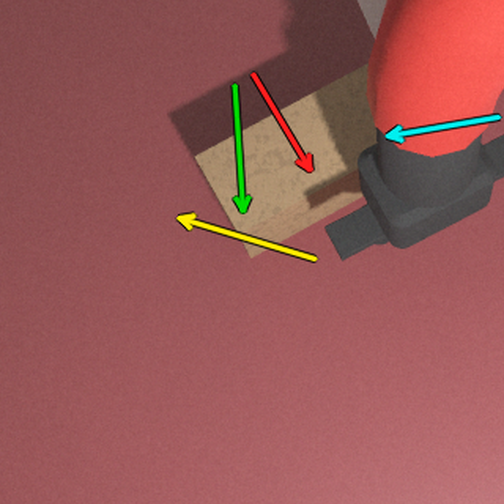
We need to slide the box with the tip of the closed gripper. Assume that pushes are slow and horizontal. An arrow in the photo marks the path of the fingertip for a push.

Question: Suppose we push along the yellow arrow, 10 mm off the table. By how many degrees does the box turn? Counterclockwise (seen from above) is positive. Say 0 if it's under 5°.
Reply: -32
